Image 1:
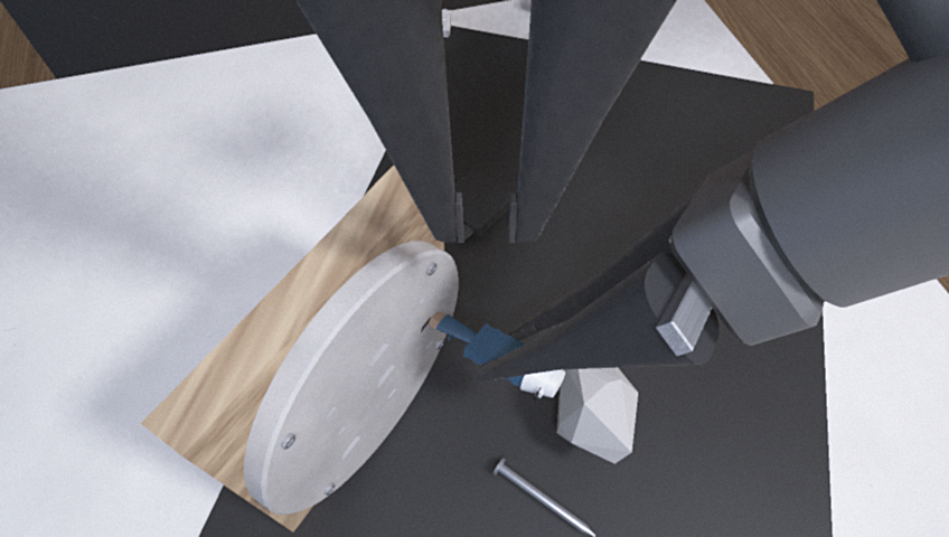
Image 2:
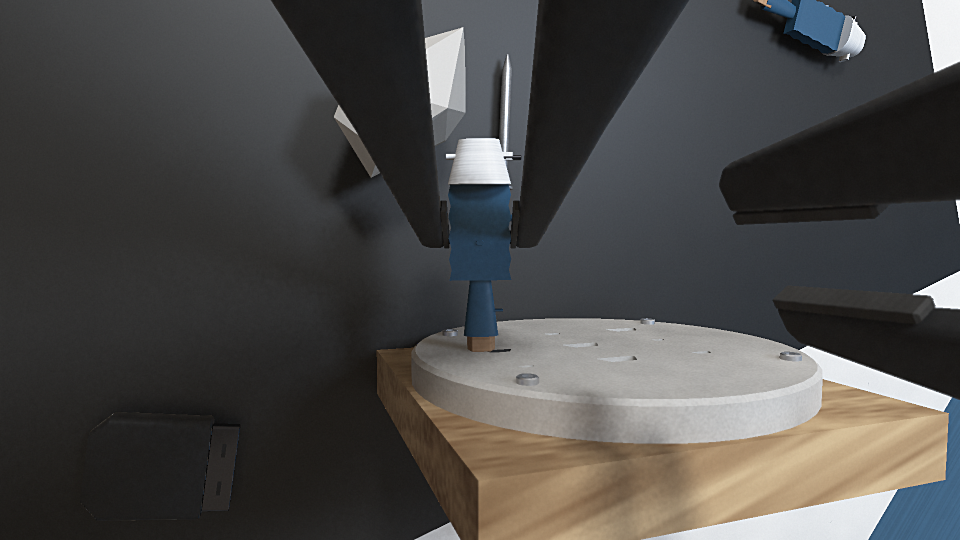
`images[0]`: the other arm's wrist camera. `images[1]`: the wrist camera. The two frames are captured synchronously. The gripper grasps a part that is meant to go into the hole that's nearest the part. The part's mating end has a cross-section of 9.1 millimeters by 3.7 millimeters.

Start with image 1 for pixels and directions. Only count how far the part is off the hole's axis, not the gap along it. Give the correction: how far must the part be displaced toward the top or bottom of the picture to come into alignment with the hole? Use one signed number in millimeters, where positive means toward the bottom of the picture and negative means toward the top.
+4.6 mm

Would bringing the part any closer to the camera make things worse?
No

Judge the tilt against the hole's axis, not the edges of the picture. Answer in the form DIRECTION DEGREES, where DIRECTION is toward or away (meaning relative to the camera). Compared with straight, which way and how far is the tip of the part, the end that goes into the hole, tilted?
away 2

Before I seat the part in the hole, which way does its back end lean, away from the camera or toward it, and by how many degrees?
Toward the camera, by 2 degrees.

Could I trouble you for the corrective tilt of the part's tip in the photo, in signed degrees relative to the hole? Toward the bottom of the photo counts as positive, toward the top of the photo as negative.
-2°

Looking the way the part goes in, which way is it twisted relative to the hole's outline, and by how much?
Clockwise, 19°

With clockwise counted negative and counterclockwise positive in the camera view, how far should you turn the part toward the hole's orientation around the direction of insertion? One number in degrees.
+19°

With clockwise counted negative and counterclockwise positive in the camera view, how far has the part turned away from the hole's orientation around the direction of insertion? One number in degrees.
-19°
